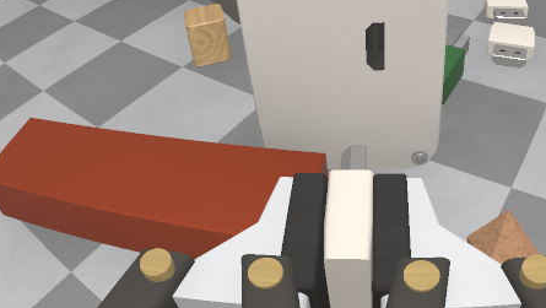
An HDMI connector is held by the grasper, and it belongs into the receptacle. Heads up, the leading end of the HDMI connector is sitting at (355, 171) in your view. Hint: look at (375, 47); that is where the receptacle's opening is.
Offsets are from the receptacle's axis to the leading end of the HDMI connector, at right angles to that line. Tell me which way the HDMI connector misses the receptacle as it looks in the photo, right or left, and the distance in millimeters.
Left, 3.5 millimeters
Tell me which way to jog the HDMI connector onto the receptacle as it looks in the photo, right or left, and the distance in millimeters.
Right, 3.5 millimeters
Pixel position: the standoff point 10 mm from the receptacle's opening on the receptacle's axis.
(375, 69)
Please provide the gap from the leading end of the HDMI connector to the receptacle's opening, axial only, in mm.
44.0
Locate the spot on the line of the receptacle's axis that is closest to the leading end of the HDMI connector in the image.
(373, 171)
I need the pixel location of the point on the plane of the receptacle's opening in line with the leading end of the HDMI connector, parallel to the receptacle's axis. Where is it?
(361, 47)
